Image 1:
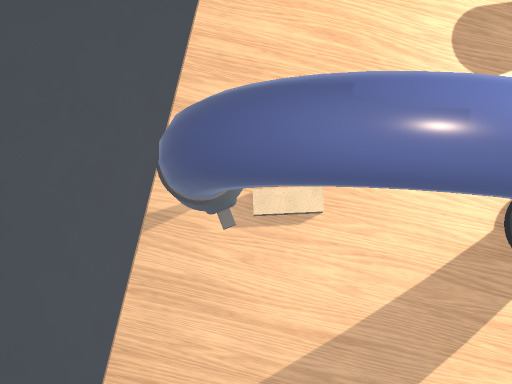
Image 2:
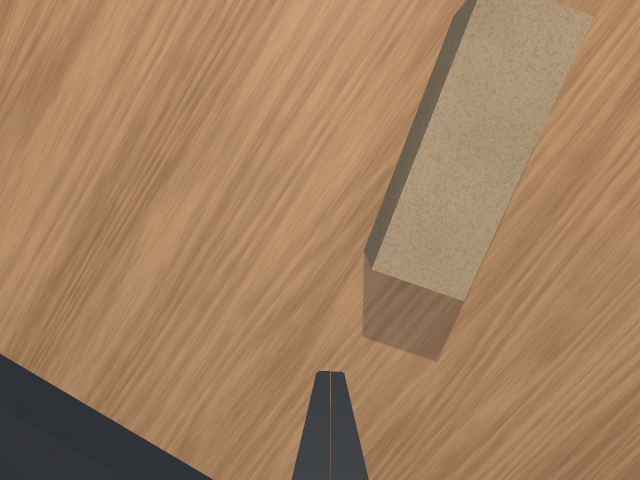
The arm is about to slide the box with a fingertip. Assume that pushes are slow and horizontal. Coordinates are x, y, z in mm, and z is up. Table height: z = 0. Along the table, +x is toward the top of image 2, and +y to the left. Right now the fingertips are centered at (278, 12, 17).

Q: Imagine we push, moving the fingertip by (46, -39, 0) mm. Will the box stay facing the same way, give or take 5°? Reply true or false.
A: false

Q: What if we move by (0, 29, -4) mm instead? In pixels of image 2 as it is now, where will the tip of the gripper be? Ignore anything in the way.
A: (242, 367)
